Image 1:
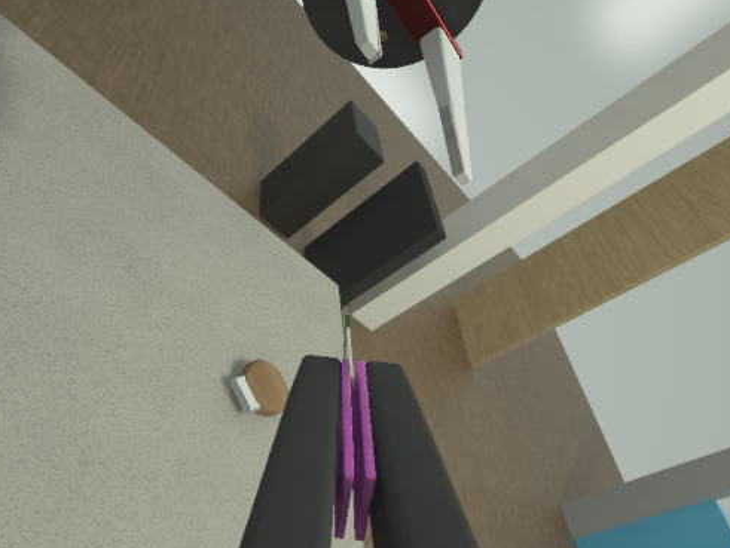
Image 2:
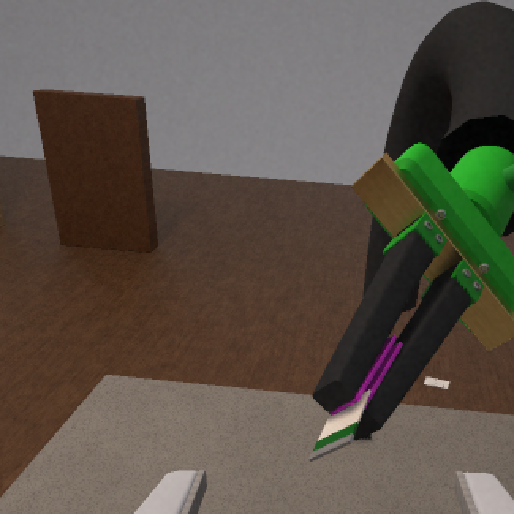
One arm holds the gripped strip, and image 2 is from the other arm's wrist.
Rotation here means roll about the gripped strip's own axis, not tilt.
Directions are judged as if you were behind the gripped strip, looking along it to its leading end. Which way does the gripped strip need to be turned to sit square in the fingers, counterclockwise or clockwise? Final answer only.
clockwise

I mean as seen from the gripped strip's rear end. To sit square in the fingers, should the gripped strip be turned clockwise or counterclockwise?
clockwise

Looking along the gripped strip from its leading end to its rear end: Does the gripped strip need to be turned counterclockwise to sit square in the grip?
yes

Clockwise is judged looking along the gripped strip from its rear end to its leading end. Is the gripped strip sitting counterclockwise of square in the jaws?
yes
